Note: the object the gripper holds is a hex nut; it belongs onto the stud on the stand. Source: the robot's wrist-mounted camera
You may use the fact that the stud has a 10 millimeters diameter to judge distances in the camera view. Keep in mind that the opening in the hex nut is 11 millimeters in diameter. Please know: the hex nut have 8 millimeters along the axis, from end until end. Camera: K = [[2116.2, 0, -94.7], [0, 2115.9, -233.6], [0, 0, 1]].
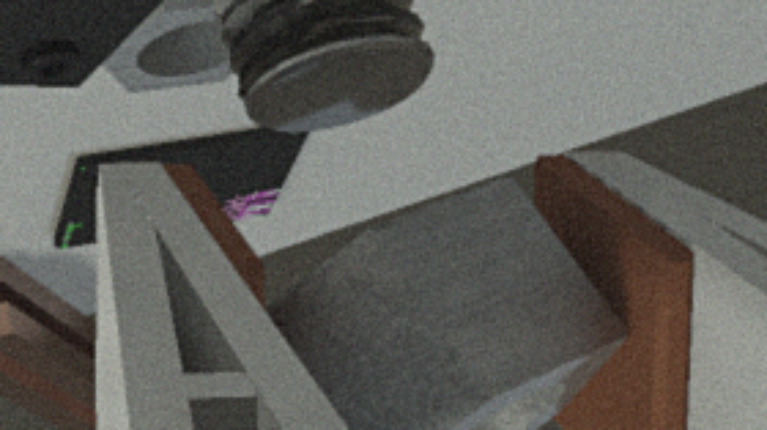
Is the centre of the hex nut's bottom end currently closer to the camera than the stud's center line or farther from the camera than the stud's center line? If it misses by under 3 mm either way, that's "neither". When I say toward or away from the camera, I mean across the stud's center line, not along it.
neither
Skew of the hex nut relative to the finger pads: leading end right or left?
left
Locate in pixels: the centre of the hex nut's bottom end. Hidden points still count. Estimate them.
(352, 290)
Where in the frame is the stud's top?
(341, 91)
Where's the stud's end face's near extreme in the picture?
(330, 55)
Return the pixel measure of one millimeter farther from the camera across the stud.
7.6
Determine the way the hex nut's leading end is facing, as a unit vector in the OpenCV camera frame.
[-0.47, -0.73, 0.49]
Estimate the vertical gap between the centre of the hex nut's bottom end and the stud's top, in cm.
1.0 cm
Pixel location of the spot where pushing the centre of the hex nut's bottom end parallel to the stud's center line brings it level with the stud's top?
(290, 93)
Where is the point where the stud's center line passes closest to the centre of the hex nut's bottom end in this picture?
(405, 287)
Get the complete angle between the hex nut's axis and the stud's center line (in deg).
17.7°
